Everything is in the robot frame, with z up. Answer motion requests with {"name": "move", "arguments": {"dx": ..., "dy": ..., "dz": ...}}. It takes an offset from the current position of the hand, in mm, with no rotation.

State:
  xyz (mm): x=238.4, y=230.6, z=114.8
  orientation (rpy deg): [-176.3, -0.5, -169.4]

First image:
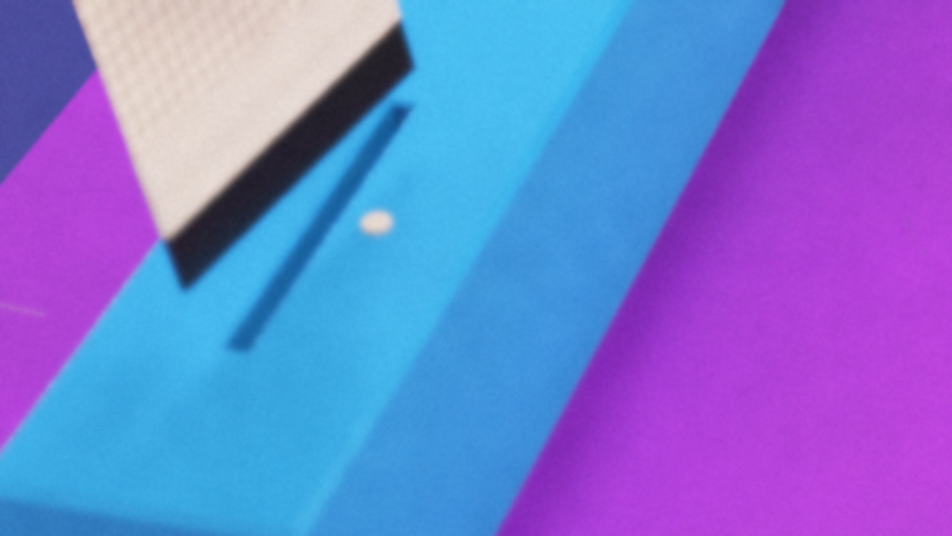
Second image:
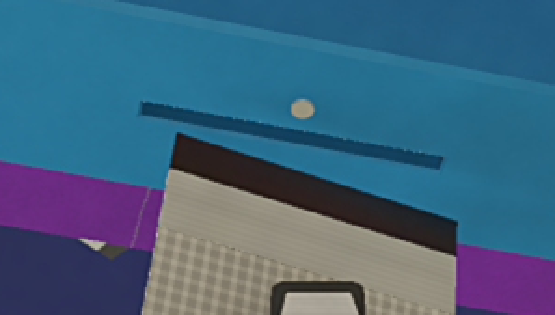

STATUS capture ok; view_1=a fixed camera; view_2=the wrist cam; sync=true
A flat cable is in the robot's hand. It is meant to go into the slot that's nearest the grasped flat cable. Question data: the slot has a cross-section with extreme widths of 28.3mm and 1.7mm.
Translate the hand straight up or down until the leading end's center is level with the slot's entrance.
{"name": "move", "arguments": {"dx": 0.0, "dy": 0.0, "dz": -5.4}}
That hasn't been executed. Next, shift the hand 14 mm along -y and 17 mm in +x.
{"name": "move", "arguments": {"dx": 17.0, "dy": -14.0, "dz": 0.0}}
